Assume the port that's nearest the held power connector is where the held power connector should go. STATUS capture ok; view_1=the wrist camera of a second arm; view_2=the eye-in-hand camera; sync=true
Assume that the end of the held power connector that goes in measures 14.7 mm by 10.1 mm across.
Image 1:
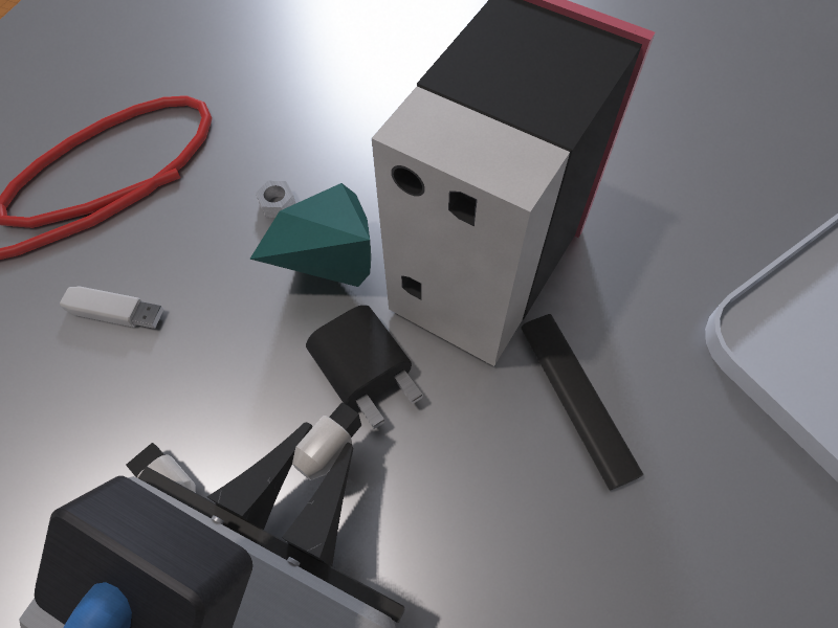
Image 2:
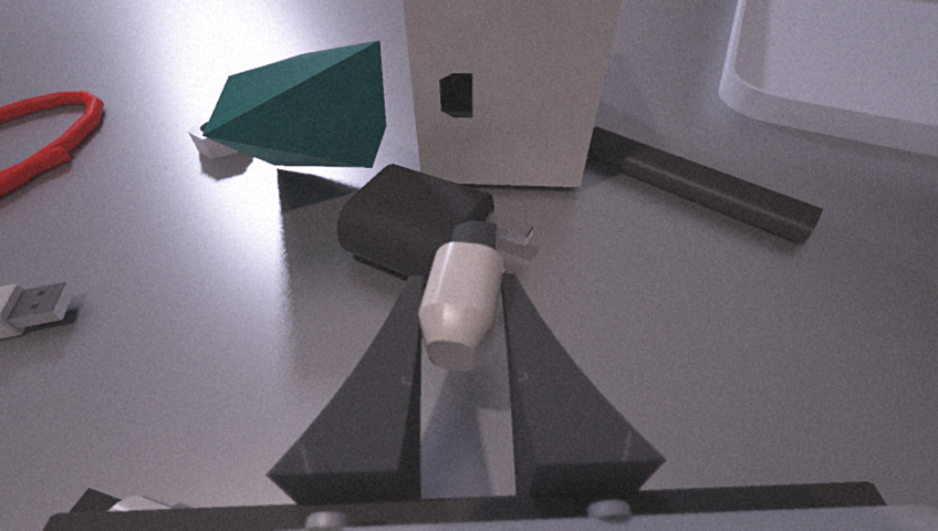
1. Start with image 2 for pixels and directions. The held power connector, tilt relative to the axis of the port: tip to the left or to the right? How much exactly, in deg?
6 degrees right
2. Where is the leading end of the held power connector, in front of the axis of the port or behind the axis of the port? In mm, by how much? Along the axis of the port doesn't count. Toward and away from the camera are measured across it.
4.5 mm behind
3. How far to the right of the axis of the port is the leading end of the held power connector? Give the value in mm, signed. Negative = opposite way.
10.4
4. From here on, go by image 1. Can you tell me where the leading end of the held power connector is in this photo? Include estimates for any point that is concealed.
(351, 412)
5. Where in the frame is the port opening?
(411, 286)
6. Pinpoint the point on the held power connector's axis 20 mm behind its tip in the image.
(321, 448)
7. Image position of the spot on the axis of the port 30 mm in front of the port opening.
(377, 334)
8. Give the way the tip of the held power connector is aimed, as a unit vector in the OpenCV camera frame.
[0.61, -0.70, 0.38]
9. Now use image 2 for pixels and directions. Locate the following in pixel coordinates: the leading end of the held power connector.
(475, 242)
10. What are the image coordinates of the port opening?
(456, 96)
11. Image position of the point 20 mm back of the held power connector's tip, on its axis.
(462, 305)
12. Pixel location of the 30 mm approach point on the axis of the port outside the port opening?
(448, 143)
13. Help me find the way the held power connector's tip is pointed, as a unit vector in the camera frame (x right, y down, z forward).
[0.16, -0.72, 0.67]
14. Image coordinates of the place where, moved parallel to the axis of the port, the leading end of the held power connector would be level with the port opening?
(484, 112)
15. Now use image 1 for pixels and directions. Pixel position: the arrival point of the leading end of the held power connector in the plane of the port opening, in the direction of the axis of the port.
(429, 301)
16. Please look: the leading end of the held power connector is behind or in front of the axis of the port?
behind
